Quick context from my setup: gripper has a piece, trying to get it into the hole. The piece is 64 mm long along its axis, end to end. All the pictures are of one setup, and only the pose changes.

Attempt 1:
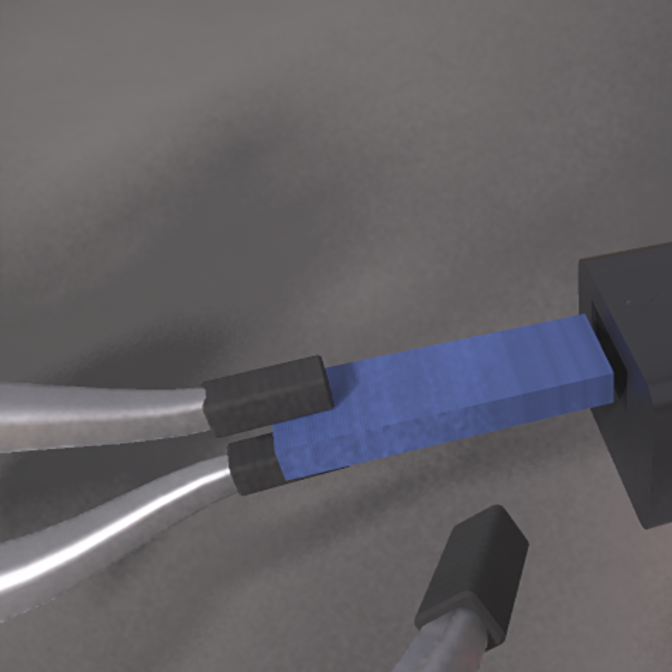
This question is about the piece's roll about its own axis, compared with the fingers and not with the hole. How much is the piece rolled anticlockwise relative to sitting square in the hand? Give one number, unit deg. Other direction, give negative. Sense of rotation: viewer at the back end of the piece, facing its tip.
0
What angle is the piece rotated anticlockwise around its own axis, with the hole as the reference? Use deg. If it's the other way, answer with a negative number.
0
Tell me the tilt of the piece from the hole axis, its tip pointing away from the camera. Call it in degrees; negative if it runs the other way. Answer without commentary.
0
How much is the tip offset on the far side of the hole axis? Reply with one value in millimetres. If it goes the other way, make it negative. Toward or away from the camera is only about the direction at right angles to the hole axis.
-0.1
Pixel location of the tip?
(598, 357)
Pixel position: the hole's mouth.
(608, 355)

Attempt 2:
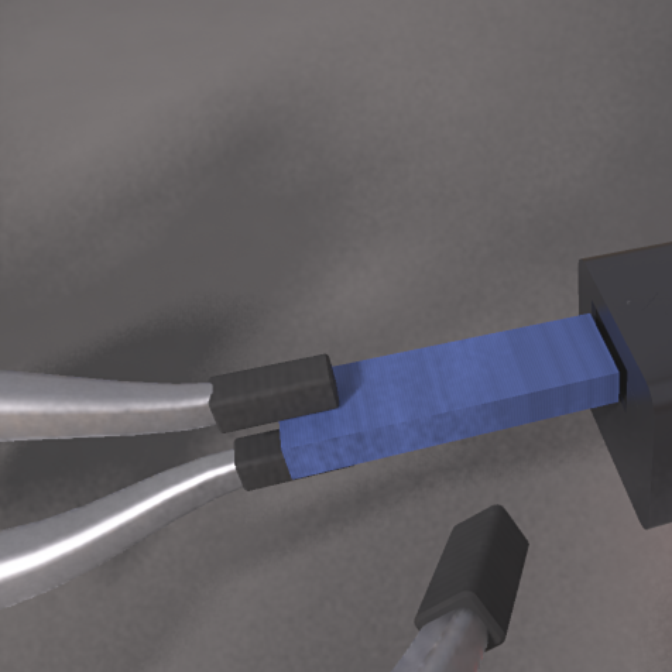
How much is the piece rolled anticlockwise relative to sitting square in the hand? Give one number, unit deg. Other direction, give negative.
0
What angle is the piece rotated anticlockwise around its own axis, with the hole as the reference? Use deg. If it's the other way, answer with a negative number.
0
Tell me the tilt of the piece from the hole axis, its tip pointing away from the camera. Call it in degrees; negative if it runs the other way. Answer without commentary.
0
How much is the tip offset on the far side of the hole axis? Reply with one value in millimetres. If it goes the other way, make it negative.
0.0
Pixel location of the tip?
(603, 356)
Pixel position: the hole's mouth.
(608, 355)

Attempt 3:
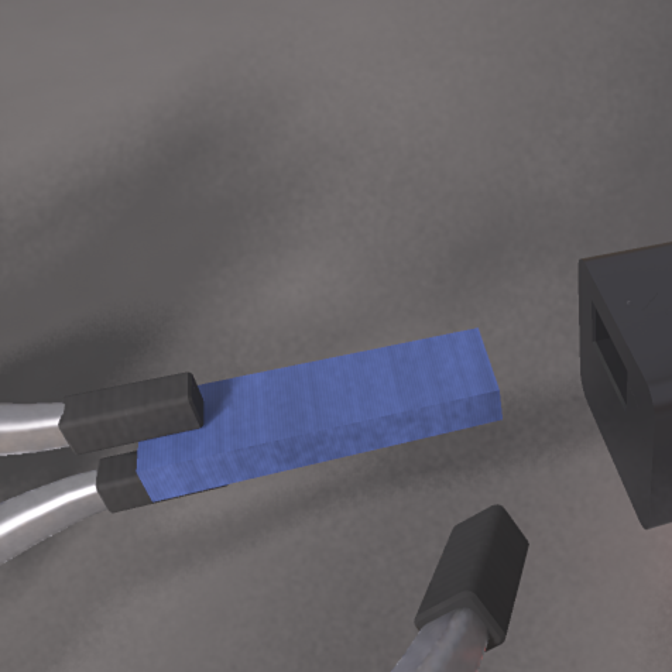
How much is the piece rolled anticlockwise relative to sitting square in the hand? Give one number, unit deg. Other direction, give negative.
0
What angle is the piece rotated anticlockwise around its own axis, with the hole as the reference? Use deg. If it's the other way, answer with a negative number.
0
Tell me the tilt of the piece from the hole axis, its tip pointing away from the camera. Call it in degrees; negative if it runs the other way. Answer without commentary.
0
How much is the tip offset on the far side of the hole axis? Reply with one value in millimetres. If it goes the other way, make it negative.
1.2
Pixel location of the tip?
(490, 372)
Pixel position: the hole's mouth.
(608, 355)

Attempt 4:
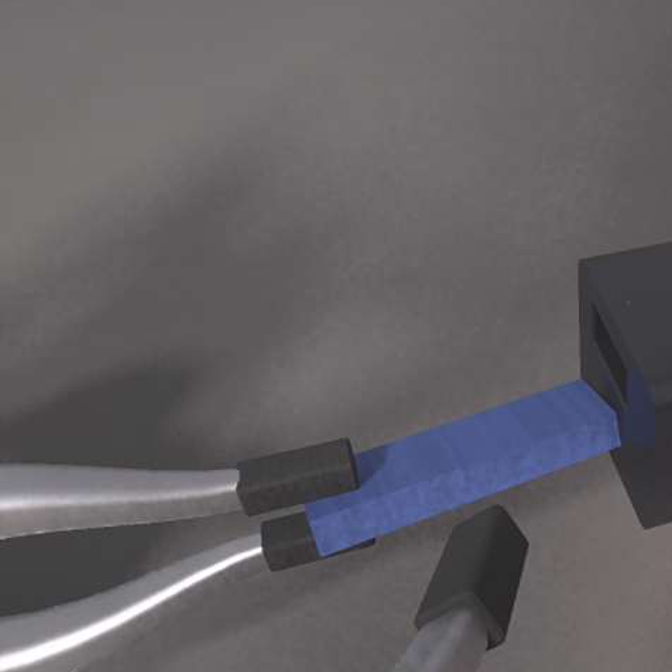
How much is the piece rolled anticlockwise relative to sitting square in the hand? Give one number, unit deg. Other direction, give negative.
18
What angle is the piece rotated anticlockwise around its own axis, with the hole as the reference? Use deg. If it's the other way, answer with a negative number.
18
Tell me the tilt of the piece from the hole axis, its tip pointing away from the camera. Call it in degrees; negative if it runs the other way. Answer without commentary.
5
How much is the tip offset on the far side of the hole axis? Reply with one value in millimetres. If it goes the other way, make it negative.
13.5
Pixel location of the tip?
(600, 411)
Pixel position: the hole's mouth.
(608, 355)

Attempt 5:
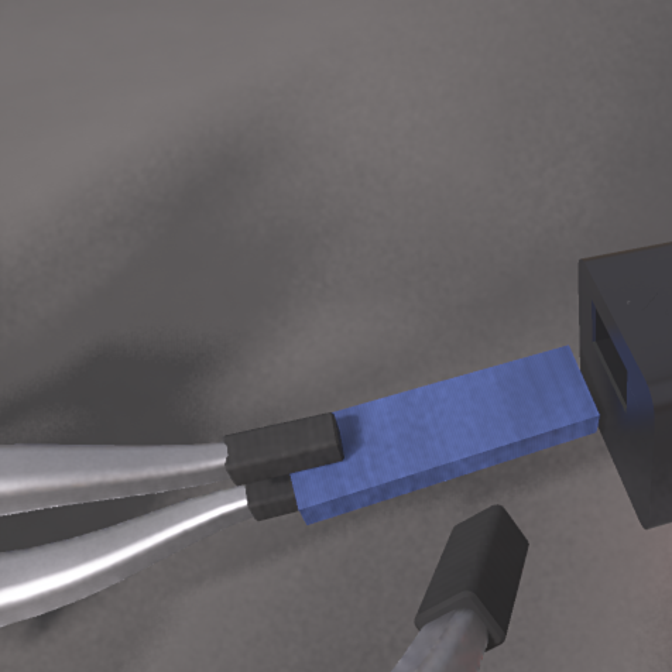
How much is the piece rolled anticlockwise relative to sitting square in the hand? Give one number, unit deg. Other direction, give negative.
-3
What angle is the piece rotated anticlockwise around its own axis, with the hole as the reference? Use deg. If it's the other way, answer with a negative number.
-16
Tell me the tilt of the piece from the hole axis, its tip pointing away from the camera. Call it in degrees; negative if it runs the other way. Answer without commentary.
2
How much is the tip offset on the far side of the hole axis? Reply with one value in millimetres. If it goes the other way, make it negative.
18.1
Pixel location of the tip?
(582, 388)
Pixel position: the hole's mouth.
(608, 355)
